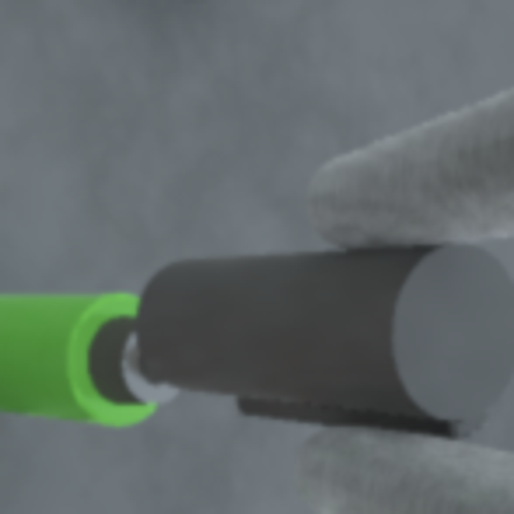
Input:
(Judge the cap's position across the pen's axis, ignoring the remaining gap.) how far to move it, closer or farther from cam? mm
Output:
farther, 11.1 mm
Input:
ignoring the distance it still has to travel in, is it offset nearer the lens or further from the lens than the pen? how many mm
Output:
nearer the lens, 11.1 mm
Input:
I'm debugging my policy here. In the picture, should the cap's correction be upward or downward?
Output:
Downward
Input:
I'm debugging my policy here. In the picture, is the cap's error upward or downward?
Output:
Upward
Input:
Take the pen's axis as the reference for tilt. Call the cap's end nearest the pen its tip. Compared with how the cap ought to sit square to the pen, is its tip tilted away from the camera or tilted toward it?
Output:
Away from the camera
